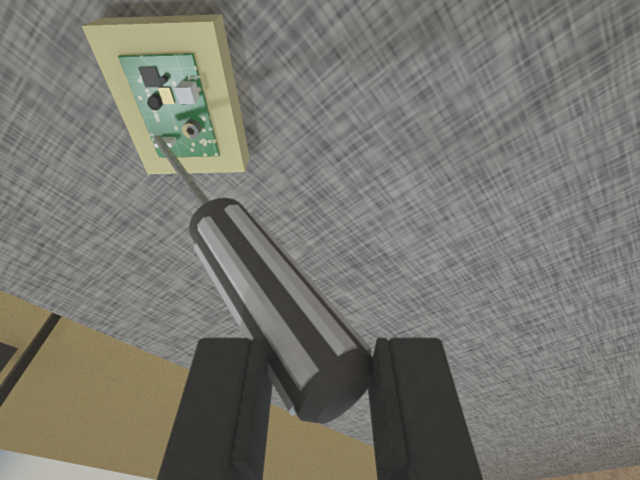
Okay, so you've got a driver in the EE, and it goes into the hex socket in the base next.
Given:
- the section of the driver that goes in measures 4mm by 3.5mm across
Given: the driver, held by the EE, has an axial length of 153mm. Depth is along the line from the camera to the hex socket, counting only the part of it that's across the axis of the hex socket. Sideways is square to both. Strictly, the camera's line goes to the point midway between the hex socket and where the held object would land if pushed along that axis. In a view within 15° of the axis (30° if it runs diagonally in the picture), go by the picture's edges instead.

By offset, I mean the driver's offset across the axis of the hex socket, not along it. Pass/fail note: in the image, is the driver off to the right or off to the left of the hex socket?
Off to the left
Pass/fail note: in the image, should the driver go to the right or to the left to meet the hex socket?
To the right
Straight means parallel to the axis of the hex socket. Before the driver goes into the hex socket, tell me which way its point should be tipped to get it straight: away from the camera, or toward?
Toward
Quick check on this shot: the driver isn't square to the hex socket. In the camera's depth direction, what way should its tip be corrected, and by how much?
Toward the camera, 26°
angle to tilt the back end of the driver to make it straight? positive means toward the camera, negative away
-26°
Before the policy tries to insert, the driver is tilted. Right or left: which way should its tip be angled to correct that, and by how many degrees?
Right, 24 degrees
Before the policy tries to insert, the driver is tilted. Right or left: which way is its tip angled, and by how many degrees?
Left, 24 degrees
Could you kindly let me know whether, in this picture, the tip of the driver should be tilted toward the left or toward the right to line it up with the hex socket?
The tip should be tilted toward the right.
